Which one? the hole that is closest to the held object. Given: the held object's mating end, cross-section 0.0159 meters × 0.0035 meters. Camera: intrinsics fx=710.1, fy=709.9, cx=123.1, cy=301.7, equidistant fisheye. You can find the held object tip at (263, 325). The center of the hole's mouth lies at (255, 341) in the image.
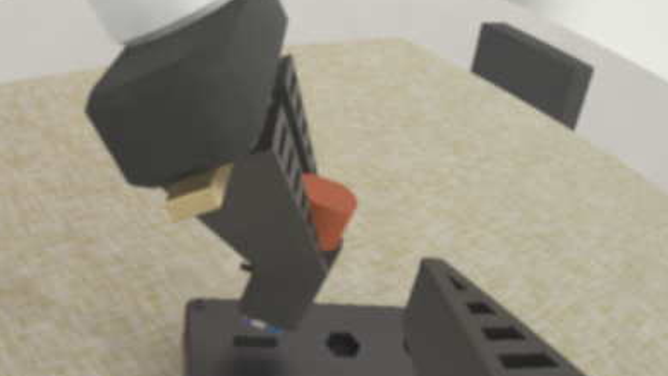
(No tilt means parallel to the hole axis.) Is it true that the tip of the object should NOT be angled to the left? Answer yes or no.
yes
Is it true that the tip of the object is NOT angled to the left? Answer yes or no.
no
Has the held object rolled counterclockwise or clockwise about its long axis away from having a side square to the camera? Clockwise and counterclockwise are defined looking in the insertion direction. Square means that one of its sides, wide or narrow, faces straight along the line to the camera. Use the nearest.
Counterclockwise
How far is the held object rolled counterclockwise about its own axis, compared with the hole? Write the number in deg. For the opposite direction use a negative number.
-14
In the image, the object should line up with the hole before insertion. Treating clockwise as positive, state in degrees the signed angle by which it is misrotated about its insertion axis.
+14°
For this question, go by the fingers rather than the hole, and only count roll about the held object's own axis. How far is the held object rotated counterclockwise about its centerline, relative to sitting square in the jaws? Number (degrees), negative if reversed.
0
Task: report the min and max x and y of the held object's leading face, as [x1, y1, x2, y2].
[244, 316, 281, 334]
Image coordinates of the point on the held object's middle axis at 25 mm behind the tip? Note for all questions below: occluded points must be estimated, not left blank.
(285, 281)
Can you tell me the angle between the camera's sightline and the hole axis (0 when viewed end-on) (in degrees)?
43
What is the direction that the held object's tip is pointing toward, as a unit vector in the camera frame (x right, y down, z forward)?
[-0.18, 0.66, 0.73]
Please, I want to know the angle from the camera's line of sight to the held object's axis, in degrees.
45
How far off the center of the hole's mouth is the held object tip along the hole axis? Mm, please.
9 mm
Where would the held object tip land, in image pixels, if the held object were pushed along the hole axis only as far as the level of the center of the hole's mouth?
(259, 340)
